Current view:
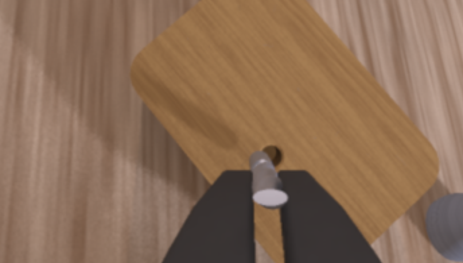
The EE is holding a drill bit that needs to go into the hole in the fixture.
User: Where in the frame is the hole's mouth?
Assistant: (271, 156)
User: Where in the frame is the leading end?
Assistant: (259, 161)
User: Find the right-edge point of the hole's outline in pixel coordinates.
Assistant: (282, 156)
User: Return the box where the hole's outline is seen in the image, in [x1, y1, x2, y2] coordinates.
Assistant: [260, 145, 282, 168]
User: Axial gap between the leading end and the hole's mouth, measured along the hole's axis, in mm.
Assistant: Unclear when looking along the axis: about 0 to 16 mm. A look from the side would help.
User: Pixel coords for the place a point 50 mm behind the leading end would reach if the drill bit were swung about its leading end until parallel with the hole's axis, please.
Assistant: (275, 182)
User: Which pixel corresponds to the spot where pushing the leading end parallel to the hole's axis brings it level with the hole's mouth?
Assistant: (258, 160)
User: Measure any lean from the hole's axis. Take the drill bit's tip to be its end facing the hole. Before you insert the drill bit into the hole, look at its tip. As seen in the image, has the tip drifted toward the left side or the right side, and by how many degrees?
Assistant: The right side, 3 degrees
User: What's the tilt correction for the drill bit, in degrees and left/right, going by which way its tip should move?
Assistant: 3° left
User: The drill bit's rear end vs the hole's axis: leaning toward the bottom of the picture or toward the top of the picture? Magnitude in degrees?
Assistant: up, 1 degree
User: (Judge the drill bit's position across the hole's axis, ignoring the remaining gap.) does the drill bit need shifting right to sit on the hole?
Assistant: yes
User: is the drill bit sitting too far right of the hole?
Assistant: no
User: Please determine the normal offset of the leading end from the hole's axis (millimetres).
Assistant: 3.9 mm
